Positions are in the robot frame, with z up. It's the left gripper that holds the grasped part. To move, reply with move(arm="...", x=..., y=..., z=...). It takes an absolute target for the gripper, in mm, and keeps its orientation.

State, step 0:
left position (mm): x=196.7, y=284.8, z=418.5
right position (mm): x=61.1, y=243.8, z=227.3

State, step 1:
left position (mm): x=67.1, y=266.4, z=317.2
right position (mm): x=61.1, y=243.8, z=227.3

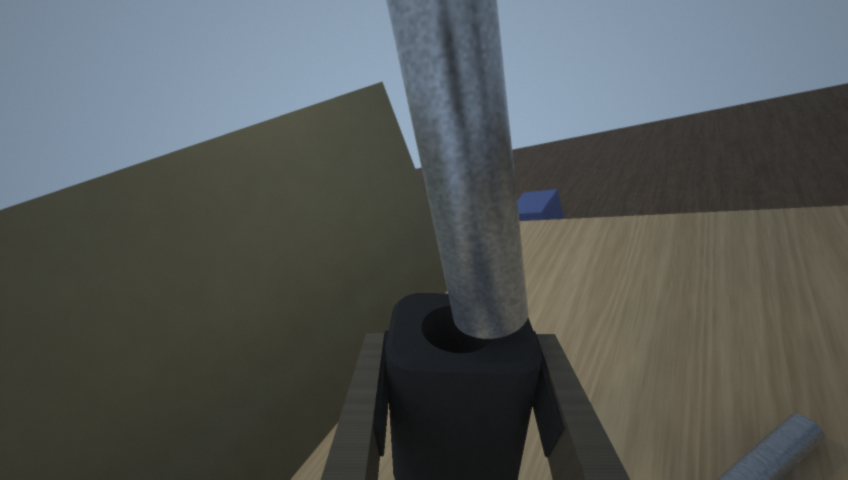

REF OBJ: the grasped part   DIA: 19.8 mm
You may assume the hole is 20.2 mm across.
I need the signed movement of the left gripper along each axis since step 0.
x=-129.6, y=-18.4, z=-101.3

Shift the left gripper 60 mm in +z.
move(arm="left", x=67.1, y=266.4, z=377.2)
